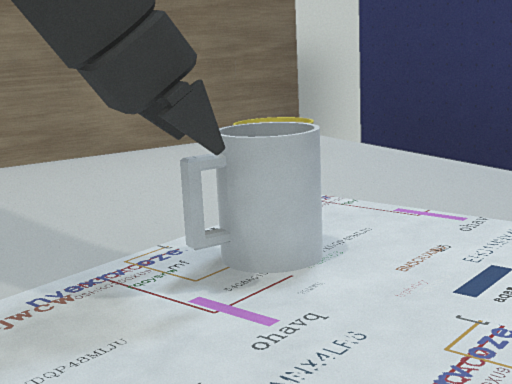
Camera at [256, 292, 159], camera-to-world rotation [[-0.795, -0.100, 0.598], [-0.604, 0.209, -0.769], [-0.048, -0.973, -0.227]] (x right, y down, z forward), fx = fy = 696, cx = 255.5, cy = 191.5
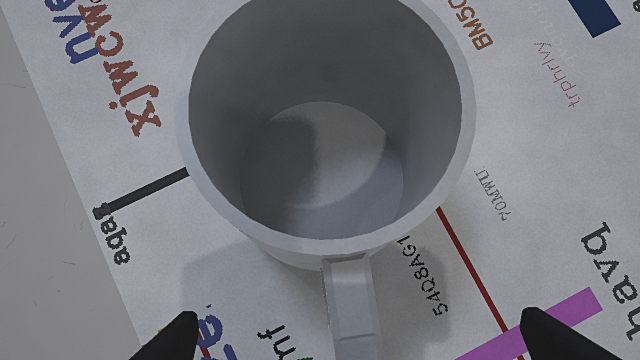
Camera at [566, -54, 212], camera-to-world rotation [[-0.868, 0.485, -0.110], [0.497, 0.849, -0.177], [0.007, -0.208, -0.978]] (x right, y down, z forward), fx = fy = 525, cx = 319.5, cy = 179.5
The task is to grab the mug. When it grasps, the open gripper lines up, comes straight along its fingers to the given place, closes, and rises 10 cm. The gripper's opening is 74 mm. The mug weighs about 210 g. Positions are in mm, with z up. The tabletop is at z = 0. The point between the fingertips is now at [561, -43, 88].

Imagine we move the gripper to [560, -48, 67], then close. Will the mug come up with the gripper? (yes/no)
yes

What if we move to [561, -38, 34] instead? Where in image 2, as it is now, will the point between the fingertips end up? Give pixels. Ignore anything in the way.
[353, 324]

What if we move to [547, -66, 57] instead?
[353, 221]

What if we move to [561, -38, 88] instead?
[371, 340]
